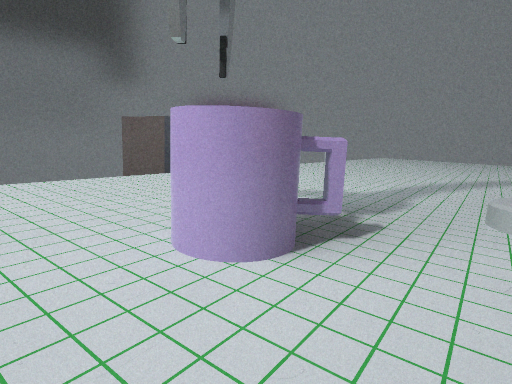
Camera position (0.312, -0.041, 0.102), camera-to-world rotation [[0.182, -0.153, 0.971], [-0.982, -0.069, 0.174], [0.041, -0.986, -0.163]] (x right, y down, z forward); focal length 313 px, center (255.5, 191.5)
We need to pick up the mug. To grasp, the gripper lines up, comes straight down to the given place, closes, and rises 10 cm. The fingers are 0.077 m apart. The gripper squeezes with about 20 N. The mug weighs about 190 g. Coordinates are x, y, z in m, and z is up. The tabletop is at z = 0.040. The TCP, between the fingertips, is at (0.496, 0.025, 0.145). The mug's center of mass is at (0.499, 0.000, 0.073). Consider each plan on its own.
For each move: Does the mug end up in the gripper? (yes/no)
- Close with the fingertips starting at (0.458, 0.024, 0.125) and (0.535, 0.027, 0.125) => no
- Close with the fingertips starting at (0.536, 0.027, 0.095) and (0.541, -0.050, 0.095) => no
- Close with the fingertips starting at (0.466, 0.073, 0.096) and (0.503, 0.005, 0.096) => yes
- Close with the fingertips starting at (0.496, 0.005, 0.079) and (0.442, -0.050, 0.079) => yes
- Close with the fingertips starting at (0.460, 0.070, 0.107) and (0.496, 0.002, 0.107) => yes
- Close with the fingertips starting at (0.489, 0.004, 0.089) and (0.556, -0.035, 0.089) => yes
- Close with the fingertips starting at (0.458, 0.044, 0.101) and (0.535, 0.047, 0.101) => no
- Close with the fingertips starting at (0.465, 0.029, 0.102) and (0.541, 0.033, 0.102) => no
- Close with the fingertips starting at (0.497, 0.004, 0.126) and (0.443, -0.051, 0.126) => no
